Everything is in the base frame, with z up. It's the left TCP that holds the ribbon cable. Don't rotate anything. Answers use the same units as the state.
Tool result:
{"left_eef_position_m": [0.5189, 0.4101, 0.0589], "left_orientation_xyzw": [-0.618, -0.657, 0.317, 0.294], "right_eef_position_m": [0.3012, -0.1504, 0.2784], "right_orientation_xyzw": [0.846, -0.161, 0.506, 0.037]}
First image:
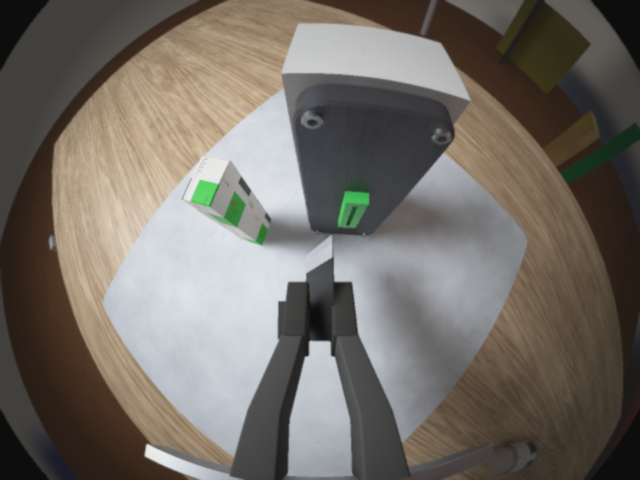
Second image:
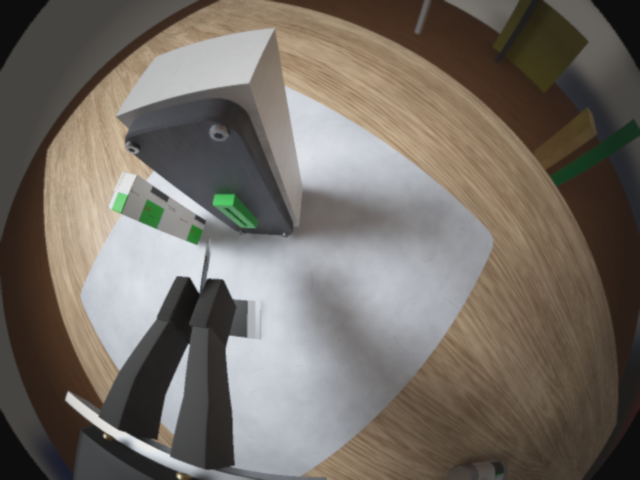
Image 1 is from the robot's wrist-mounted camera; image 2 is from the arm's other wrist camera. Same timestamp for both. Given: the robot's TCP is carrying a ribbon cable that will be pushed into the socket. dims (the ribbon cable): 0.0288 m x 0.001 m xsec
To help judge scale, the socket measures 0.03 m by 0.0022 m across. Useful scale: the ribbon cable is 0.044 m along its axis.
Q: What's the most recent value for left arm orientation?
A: [-0.618, -0.657, 0.317, 0.294]
